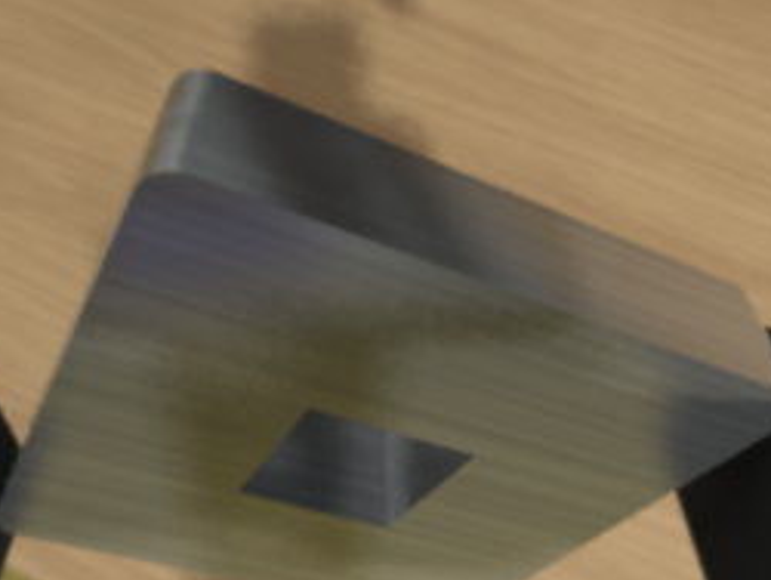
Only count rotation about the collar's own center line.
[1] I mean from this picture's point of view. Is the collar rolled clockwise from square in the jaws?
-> Yes
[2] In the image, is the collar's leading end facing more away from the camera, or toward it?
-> Away
